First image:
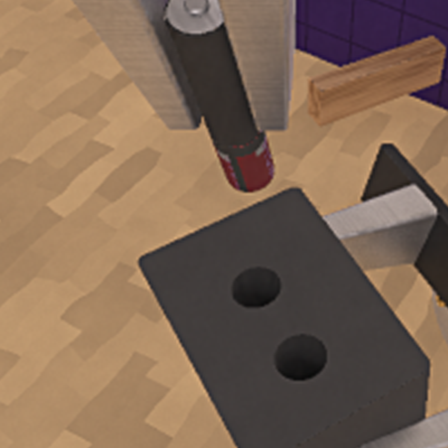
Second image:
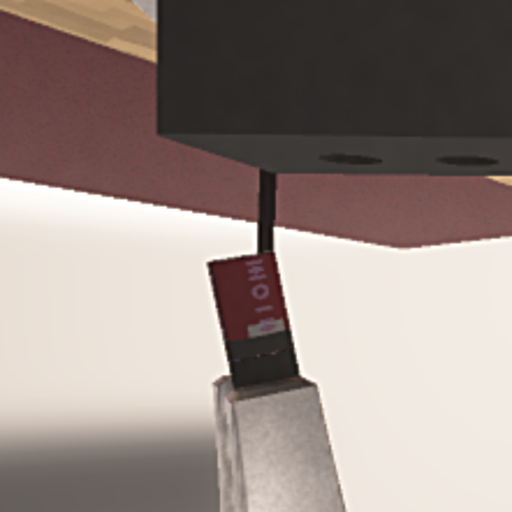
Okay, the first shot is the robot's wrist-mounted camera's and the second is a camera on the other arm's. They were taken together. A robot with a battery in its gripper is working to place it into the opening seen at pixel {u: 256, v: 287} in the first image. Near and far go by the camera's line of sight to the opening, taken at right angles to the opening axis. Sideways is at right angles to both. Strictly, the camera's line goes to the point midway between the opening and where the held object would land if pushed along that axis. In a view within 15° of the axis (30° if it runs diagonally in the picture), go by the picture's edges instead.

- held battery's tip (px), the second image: (241, 255)
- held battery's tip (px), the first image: (250, 172)
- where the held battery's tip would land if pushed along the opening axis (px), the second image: (241, 149)
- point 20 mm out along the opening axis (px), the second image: (349, 272)
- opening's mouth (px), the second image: (350, 159)
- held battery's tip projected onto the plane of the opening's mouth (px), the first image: (264, 225)
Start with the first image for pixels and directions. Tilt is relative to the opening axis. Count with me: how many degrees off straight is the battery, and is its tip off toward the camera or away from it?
11 degrees, away from the camera.
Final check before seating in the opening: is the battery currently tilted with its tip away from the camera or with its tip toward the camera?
It is tilted with its tip 11° away from the camera.
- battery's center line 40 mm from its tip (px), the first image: (204, 29)
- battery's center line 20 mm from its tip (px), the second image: (265, 373)
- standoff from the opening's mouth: 17.5 mm
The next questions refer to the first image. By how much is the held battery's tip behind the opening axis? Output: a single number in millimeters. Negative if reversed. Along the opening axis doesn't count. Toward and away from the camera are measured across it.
16.7
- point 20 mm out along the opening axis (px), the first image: (238, 229)
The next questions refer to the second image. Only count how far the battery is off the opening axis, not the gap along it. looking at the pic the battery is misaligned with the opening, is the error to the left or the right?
to the left
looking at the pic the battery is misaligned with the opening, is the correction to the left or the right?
to the right
